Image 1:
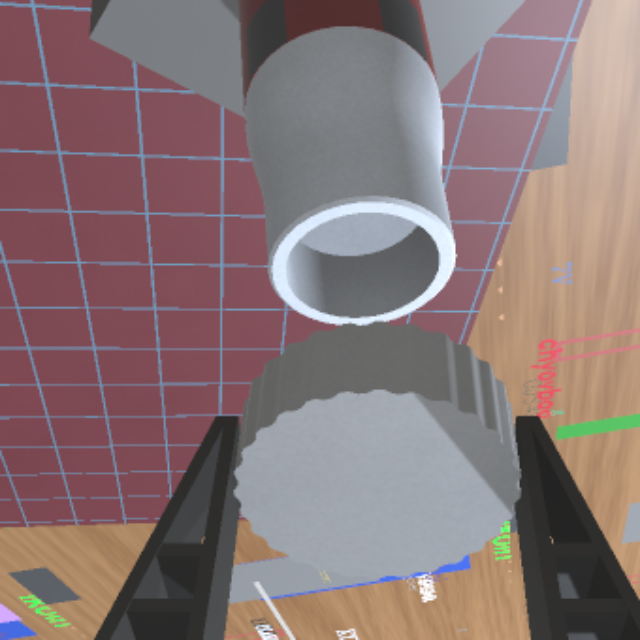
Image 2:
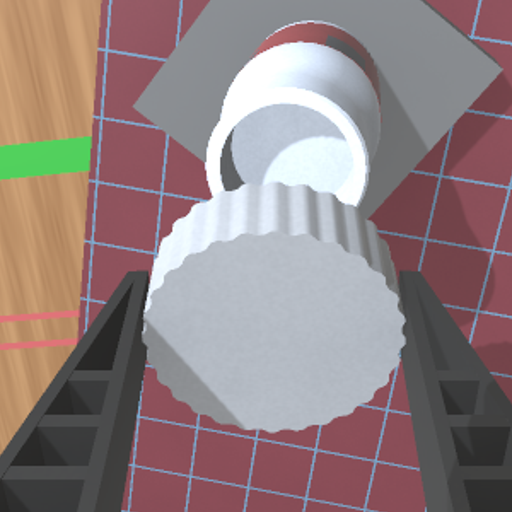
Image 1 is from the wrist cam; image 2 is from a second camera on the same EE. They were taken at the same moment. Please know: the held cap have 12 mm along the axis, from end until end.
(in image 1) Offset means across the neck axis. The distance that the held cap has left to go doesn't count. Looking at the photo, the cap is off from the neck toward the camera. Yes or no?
Yes

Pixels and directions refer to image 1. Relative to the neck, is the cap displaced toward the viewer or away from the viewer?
Toward the viewer

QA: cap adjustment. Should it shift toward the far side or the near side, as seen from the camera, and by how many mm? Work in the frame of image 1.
Far side, 7.7 mm

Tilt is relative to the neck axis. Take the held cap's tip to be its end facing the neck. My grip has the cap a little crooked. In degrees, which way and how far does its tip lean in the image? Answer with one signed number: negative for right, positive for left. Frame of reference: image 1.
-5°

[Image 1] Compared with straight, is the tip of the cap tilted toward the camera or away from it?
The tip is tilted 13° away from the camera.

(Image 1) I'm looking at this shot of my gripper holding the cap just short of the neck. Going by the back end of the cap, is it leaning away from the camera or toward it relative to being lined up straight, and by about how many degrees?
Toward the camera, 13°

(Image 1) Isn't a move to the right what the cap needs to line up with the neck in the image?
Yes

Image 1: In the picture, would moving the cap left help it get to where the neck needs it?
No
